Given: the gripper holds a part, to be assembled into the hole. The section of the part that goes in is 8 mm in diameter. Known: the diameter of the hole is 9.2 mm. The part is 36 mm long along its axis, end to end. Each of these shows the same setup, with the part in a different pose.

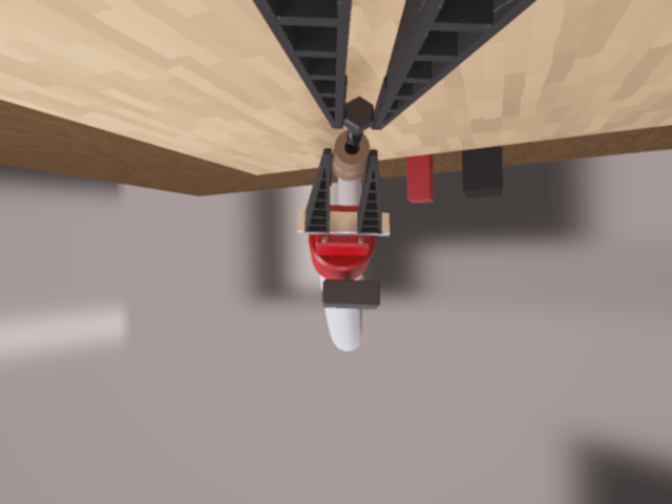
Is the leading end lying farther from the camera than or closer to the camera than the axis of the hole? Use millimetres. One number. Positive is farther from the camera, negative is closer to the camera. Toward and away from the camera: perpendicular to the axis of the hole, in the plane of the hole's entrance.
0.0
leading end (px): (354, 137)
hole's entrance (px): (352, 147)
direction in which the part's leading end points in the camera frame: [-0.02, 0.00, 1.00]

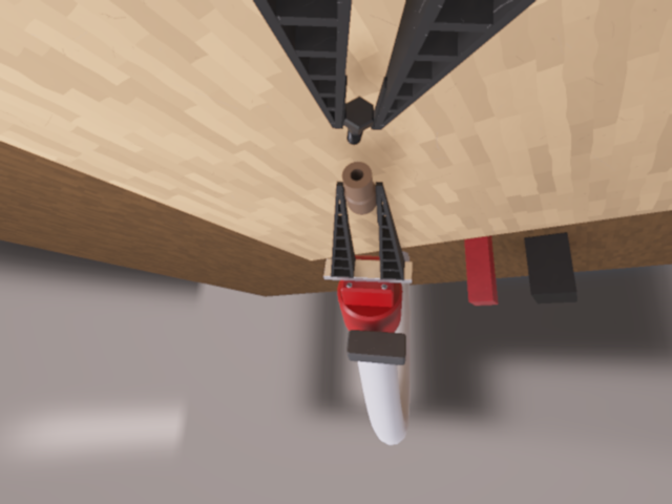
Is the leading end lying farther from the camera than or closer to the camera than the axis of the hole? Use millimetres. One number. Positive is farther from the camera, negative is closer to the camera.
-7.6
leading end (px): (354, 137)
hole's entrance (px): (356, 174)
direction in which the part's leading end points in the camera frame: [-0.02, 0.00, 1.00]

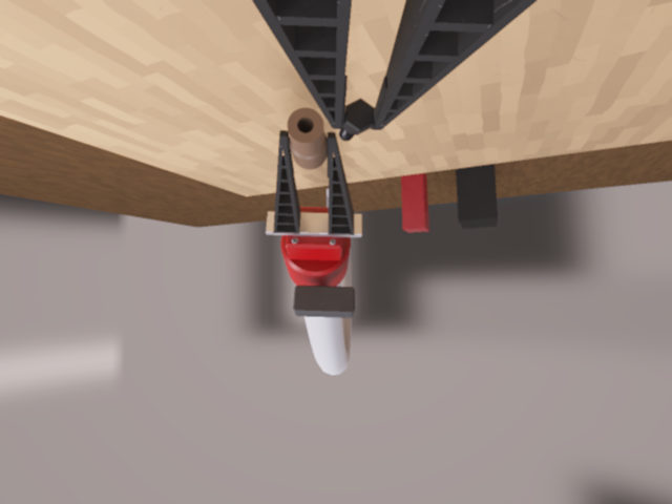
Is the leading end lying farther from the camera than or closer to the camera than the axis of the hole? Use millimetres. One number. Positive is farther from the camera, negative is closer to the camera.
-9.9
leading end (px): (346, 133)
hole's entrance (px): (305, 125)
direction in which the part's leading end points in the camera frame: [-0.16, -0.09, 0.98]

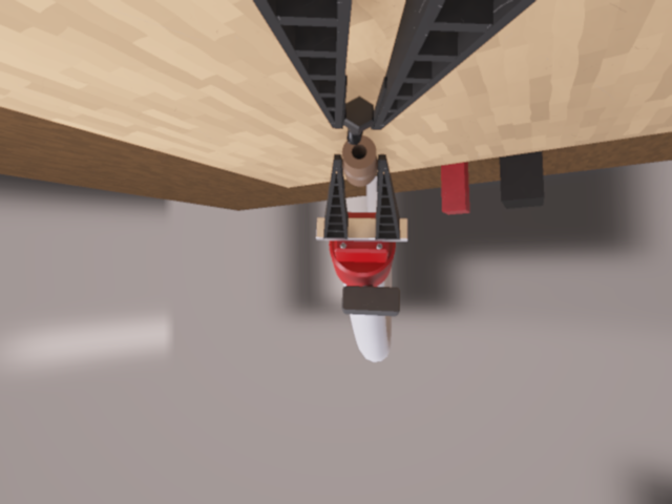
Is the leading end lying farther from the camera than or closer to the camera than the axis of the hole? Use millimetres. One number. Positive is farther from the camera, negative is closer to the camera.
0.3
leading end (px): (354, 137)
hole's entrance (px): (359, 151)
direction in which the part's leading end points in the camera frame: [-0.02, 0.00, 1.00]
